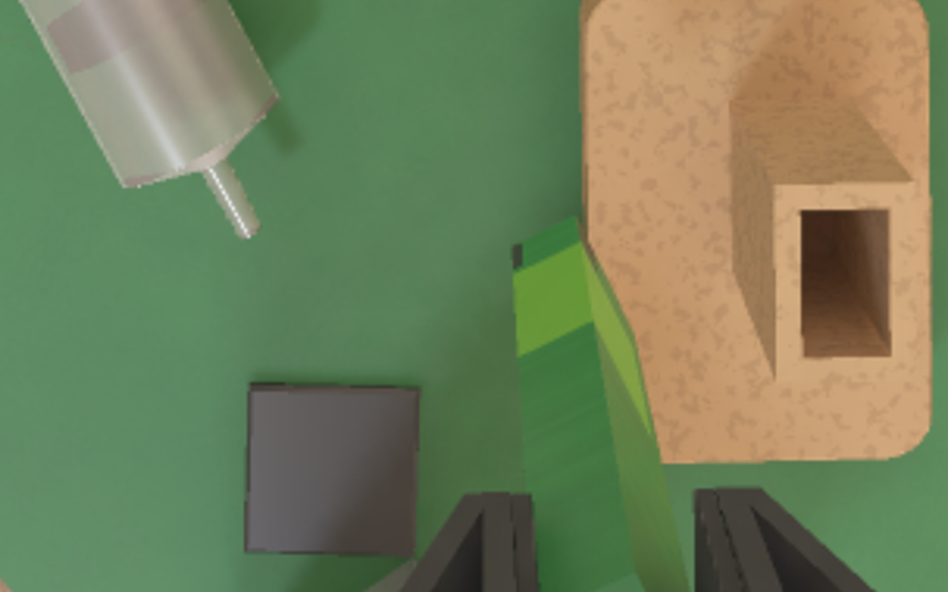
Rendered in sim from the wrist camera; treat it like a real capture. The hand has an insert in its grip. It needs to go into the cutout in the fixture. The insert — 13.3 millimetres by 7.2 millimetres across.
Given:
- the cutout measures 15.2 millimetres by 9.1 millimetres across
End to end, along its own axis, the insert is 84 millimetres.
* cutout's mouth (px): (845, 283)
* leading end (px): (572, 289)
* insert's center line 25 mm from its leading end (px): (584, 373)
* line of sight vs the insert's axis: 17°
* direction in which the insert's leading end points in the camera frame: [-0.01, -0.04, 1.00]
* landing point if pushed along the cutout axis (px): (572, 284)
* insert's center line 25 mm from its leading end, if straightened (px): (585, 373)

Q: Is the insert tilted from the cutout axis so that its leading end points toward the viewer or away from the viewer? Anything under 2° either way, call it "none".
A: none

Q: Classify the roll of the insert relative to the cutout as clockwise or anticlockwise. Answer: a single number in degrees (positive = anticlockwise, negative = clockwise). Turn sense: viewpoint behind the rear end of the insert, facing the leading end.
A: 25

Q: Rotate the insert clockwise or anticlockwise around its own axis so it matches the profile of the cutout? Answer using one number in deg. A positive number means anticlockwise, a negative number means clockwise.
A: -25

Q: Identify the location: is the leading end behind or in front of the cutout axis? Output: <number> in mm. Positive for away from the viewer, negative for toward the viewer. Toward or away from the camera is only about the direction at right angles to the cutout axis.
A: -9

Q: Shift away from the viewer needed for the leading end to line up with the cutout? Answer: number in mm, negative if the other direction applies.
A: 9

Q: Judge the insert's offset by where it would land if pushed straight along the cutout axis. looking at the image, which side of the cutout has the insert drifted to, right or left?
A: left

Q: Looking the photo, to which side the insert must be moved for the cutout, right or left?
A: Right
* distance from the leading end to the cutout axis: 28 mm
